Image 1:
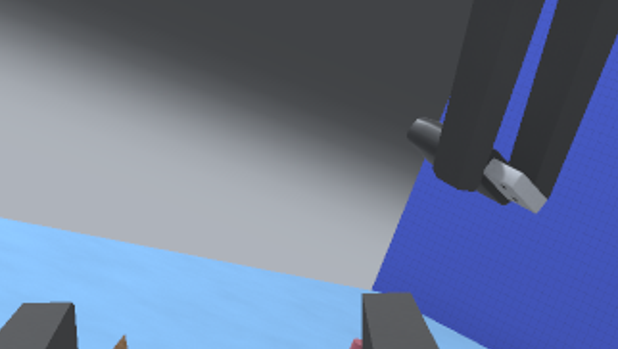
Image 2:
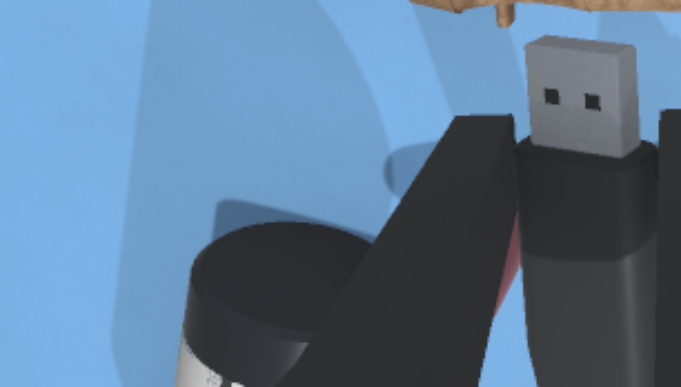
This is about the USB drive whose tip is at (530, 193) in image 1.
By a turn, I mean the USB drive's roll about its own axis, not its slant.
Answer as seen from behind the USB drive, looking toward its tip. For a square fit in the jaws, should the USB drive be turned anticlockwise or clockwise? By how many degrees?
clockwise, 28 degrees
